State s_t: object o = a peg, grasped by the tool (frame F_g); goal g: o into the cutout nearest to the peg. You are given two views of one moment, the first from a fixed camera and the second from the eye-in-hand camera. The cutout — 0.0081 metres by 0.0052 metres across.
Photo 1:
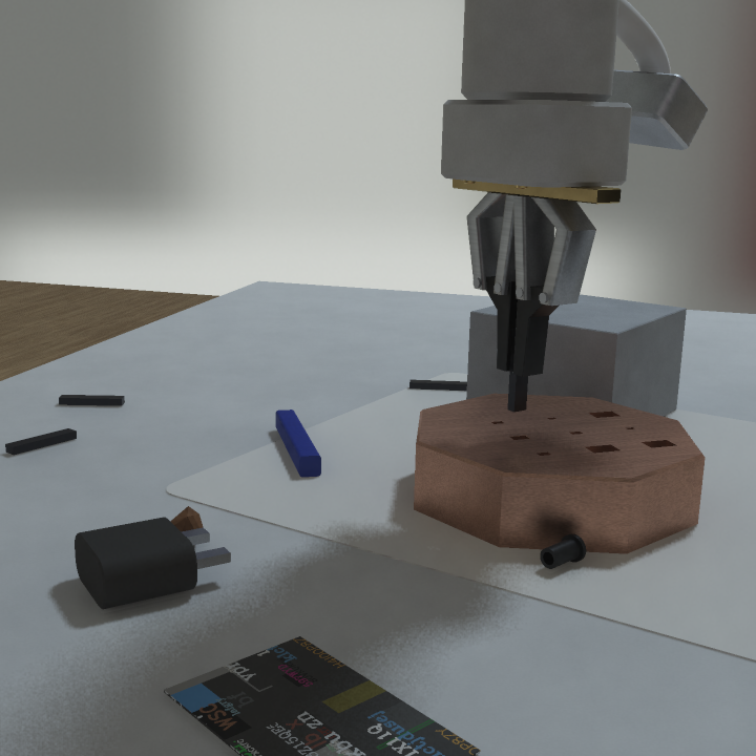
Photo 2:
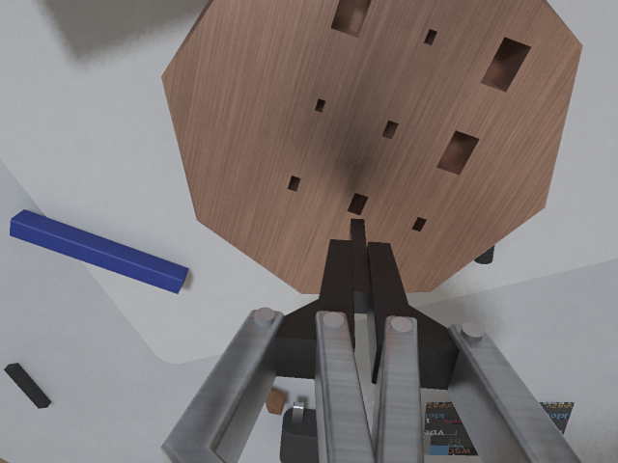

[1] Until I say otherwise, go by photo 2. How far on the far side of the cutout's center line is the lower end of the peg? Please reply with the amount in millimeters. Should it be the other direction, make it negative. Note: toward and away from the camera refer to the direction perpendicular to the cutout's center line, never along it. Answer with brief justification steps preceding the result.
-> Photo 2: leading end at (356, 228), cutout at (357, 204)
Photo 1: leading end at (516, 409), cutout at (519, 437)
Let g be the gap along the axis, d the offset away from photo 2's camera, and s the offset to the right in photo 2
s ≈ -0.9 mm
In photo 2 it looks 8.2 mm out along the axis: 0.46 g + 0.89 d + 0.01 s = 8.2
In photo 1 it looks 12.7 mm out along the axis: 0.95 g - 0.23 d - 0.19 s = 12.7
Solving: g = 13.7 mm, d = 2.1 mm
So: +2.1

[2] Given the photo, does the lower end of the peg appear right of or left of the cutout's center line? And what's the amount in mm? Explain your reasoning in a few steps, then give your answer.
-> Leading end at (356, 228), cutout at (357, 204)
Gap along the axis ≈ 13.7 mm
Pushed straight in, it lands at (355, 209)
Its miss has a component of 2.4 px left
Scale that way ≈ 2.71 px/mm
Offset = 2.4 / 2.71 = 0.9 mm
So: left, 0.9 mm

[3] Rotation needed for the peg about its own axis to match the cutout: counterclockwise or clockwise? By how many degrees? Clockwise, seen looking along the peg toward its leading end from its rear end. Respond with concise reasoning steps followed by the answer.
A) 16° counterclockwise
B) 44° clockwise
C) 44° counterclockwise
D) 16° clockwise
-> Across its leading end, its midline runs from (349, 227) to (363, 228)
Matched to the cutout, that would run from (350, 226) to (362, 230)
So it's rolled about 16° counterclockwise
So: D
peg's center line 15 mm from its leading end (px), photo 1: (518, 378)
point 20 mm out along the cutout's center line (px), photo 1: (522, 396)
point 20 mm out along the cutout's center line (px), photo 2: (359, 232)
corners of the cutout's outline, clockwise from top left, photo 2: (355, 192), (368, 197), (360, 215), (347, 211)
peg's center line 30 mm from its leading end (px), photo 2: (359, 281)
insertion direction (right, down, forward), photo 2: [0.07, -0.51, 0.86]
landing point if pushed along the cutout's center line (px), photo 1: (515, 438)
